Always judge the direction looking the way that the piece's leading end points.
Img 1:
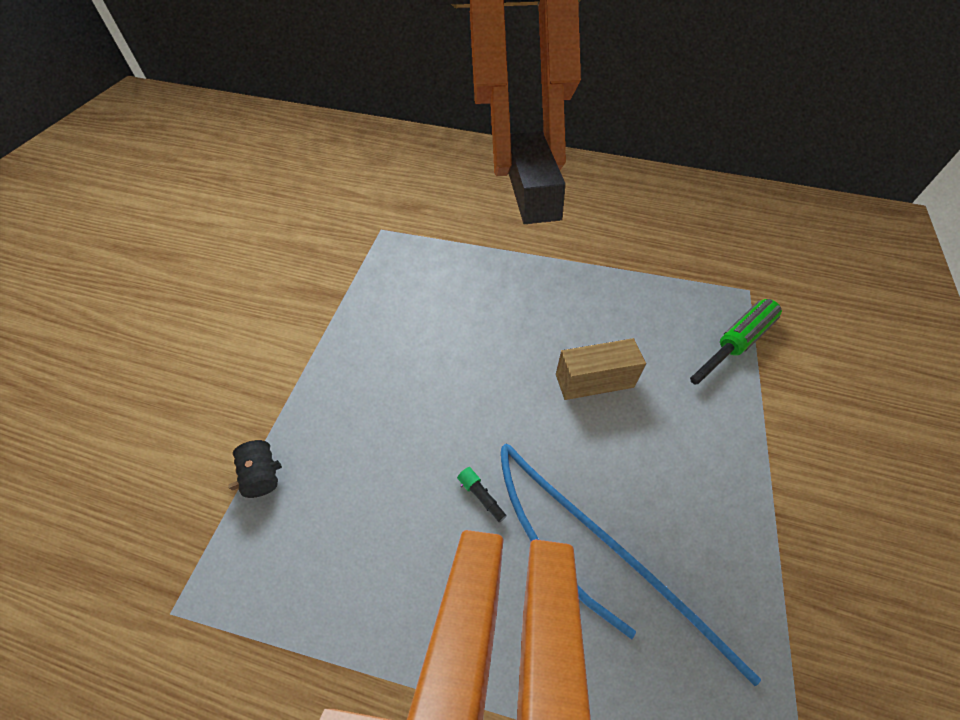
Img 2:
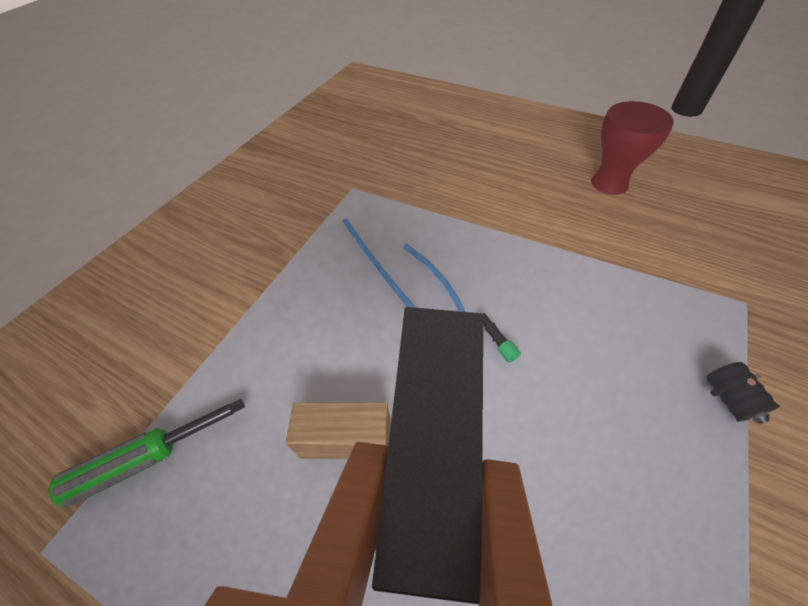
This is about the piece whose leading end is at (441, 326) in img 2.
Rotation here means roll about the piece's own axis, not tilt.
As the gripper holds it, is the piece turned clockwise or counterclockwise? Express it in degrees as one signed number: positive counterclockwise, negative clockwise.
-2.4
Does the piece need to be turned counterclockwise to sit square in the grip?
Yes
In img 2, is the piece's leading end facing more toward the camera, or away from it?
Away
